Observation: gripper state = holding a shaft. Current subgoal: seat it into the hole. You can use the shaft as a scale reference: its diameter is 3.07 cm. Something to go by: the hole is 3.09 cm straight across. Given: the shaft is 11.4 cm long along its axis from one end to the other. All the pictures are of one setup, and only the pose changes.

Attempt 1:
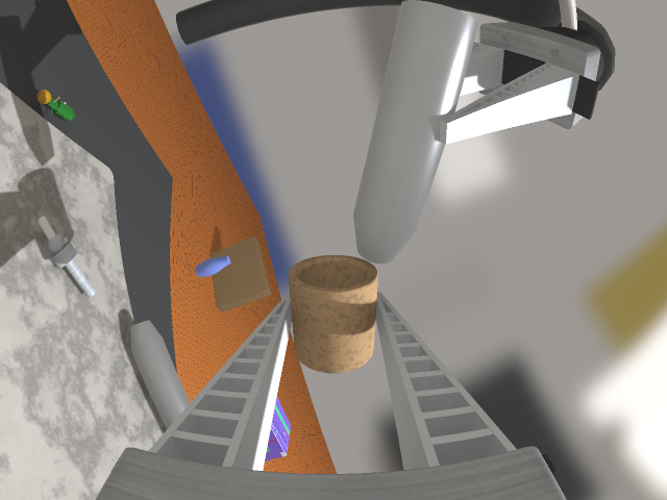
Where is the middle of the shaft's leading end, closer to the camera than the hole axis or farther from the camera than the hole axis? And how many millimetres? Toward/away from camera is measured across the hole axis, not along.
16.8 mm farther
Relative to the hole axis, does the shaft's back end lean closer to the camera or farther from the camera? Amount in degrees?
13° closer
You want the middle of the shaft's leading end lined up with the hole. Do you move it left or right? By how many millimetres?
20.0 mm left
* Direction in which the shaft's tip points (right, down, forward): [-0.18, 0.81, 0.56]

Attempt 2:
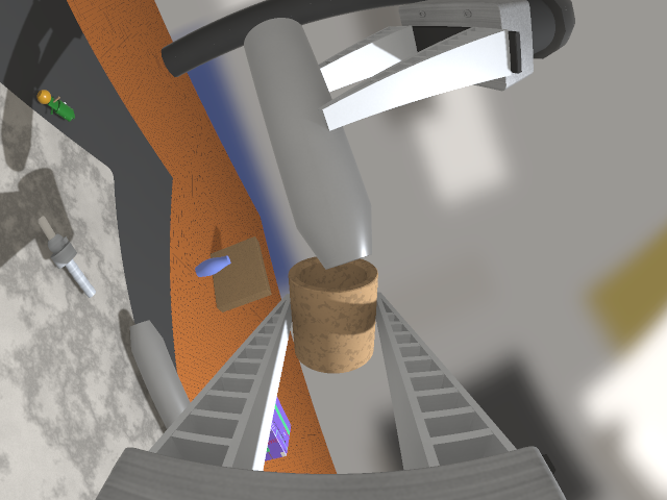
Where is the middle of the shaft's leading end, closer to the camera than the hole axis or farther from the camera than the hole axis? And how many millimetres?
17.6 mm closer
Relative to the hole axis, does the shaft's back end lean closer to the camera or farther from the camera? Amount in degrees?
24° farther
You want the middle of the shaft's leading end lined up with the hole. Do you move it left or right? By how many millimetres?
6.6 mm left
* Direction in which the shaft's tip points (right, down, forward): [0.31, 0.95, -0.07]

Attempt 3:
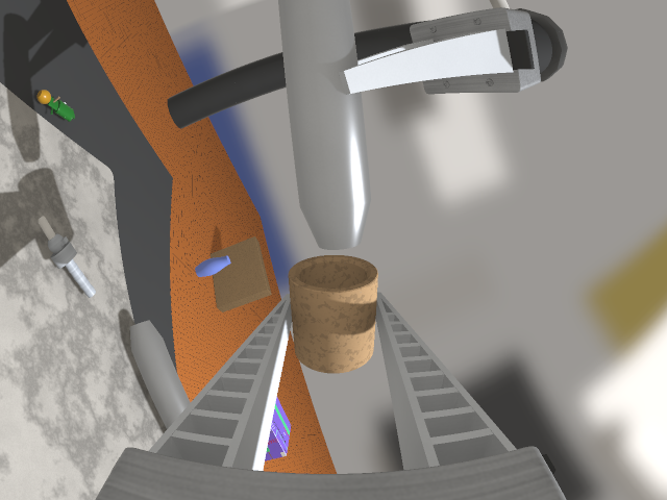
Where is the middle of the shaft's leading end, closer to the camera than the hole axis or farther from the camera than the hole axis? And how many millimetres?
0.8 mm farther
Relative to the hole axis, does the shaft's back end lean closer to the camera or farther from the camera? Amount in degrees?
3° farther
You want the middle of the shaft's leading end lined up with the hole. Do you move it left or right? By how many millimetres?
3.0 mm left
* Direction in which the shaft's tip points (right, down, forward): [0.10, 0.95, 0.30]

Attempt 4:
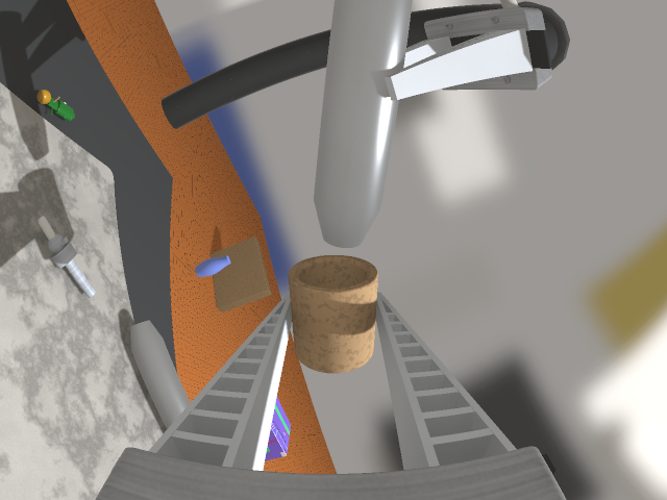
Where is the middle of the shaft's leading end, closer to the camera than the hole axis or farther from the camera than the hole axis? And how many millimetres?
12.3 mm farther
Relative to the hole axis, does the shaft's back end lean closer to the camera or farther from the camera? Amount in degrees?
9° closer
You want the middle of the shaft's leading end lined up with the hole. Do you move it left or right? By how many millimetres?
4.5 mm left
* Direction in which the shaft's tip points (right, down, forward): [-0.11, 0.86, 0.49]

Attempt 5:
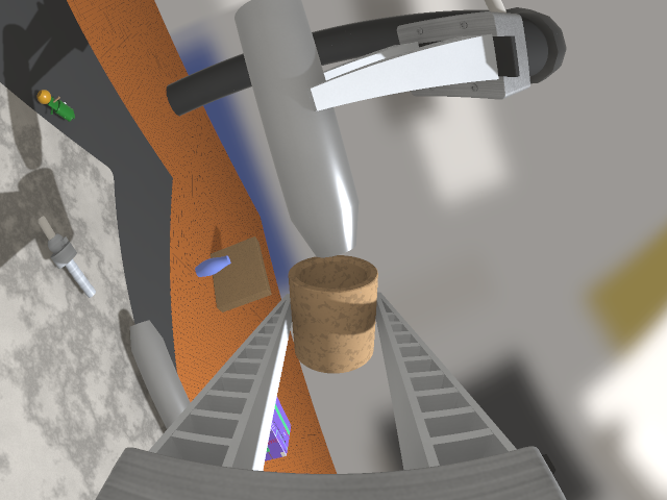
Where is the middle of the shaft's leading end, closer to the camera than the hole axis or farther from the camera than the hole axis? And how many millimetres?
1.9 mm farther
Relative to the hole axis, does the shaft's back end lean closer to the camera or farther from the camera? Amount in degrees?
4° farther
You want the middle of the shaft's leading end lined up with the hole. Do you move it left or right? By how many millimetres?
1.3 mm left
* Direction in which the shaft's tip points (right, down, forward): [0.26, 0.92, 0.28]

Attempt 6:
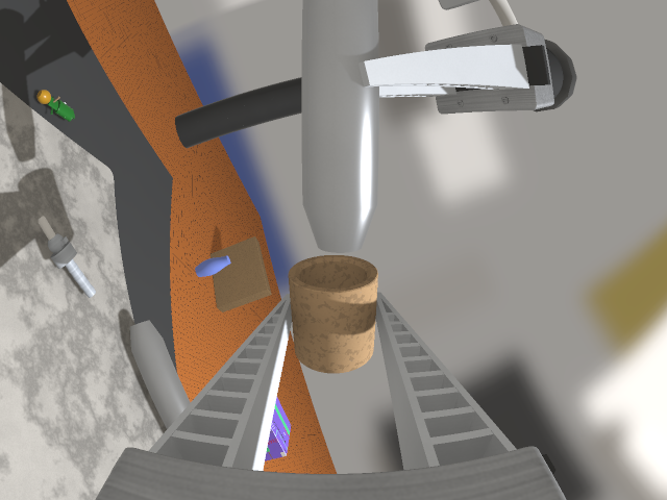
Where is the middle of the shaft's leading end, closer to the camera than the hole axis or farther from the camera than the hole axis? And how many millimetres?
4.5 mm closer
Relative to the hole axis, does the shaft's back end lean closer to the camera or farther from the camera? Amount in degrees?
2° farther
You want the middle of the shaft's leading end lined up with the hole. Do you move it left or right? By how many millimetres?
3.0 mm left
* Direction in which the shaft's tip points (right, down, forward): [0.00, 0.95, 0.31]

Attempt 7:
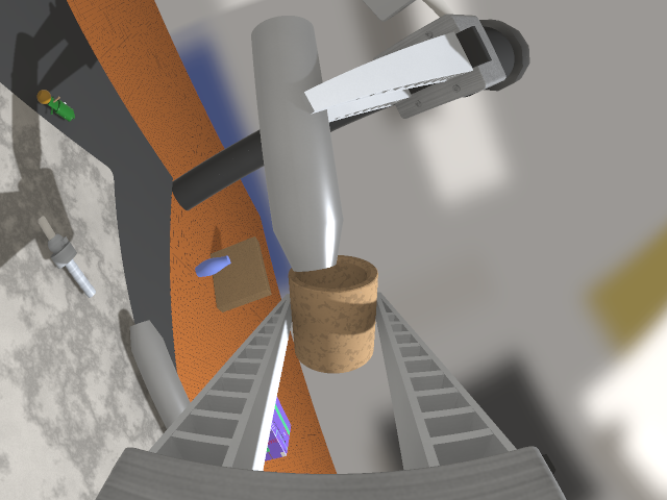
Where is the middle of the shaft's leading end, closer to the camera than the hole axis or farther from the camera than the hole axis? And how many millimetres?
4.1 mm closer
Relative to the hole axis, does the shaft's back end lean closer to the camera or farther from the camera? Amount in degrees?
15° farther
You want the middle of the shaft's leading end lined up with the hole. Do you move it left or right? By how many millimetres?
8.2 mm right
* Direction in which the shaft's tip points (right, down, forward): [0.14, 0.99, 0.10]

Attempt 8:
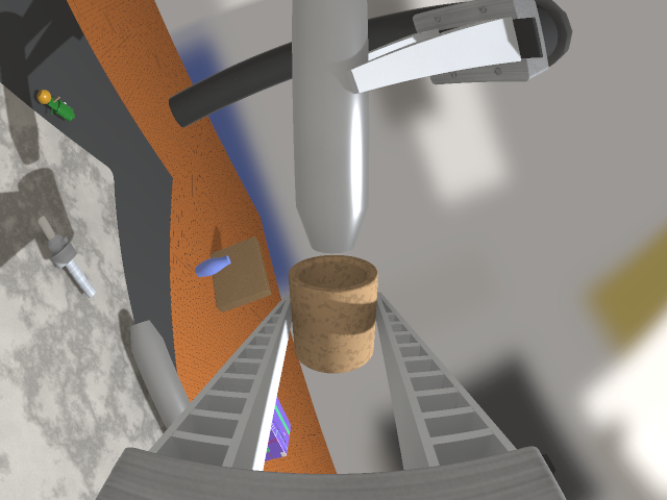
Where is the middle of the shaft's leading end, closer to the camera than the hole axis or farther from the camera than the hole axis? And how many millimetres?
0.0 mm
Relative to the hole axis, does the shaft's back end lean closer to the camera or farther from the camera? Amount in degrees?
0°
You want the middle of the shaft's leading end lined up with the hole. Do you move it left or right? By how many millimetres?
0.0 mm
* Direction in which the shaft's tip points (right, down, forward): [0.01, 0.94, 0.35]
